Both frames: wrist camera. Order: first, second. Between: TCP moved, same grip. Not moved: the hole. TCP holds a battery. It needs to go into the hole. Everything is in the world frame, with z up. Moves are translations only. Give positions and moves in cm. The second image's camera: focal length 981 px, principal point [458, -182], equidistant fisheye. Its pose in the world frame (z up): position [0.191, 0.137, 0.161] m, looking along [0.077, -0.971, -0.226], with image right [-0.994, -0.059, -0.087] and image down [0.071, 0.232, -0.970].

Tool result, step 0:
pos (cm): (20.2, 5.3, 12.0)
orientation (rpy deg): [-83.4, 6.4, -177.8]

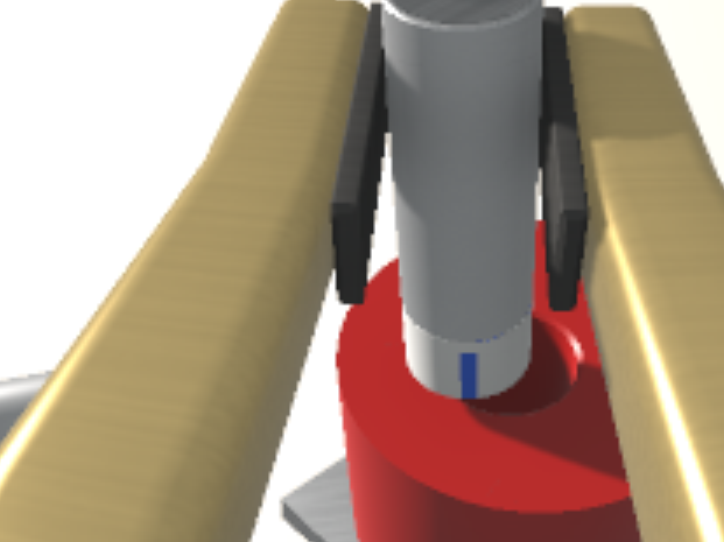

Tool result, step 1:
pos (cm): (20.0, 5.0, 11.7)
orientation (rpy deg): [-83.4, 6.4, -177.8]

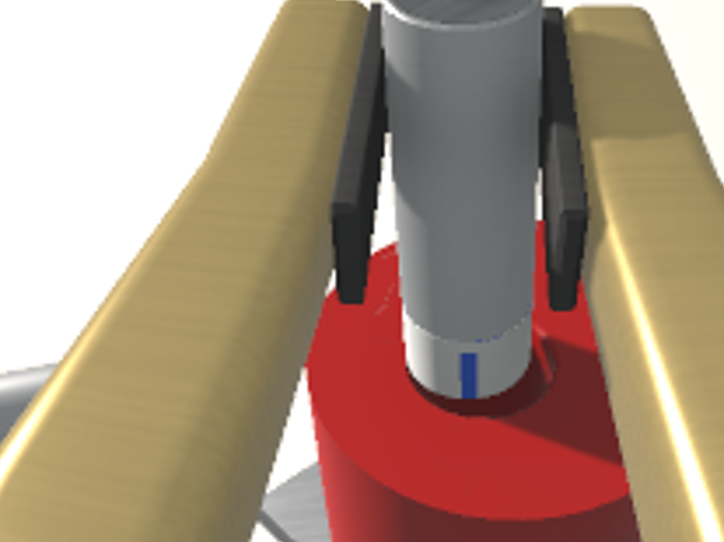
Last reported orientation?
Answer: [-83.4, 6.4, -177.8]
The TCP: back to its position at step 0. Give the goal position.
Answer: (20.2, 5.3, 12.0)
